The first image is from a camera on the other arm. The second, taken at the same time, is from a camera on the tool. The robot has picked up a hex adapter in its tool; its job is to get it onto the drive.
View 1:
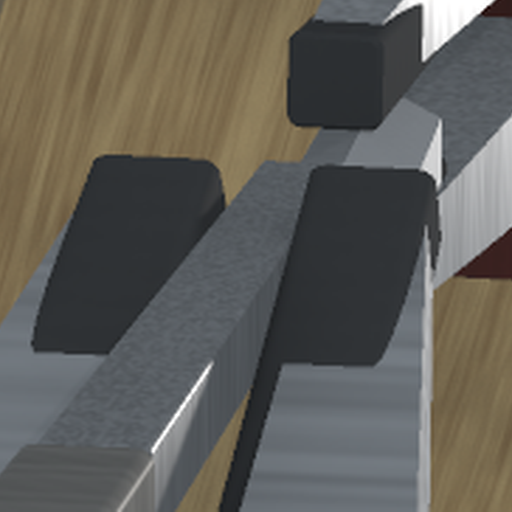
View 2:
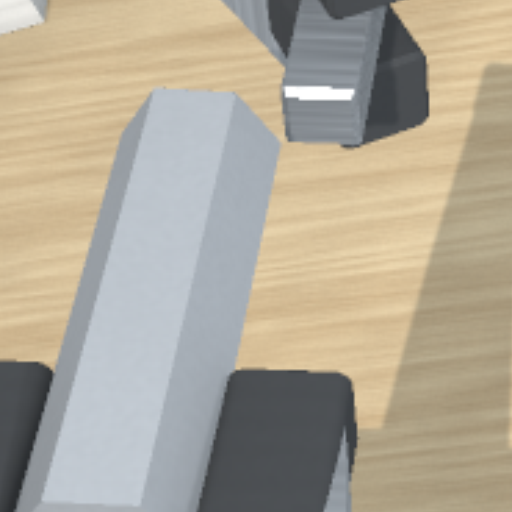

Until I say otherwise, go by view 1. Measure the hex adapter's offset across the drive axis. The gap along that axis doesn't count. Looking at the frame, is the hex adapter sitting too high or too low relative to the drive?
Too low
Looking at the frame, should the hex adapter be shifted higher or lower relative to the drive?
Higher
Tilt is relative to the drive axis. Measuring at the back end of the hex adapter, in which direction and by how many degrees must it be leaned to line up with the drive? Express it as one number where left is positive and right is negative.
-3°
